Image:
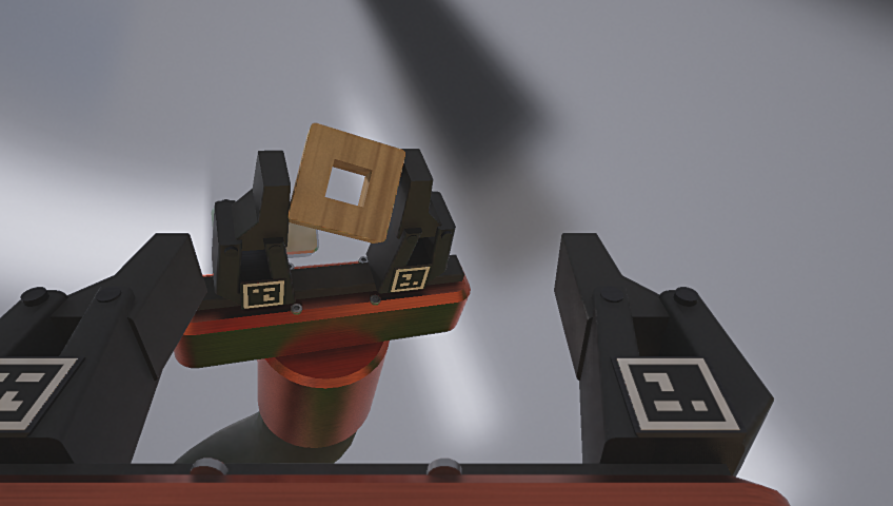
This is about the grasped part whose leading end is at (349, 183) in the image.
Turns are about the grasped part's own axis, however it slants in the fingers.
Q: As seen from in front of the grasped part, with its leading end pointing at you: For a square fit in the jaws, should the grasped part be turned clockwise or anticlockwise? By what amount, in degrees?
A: 18.4° anticlockwise
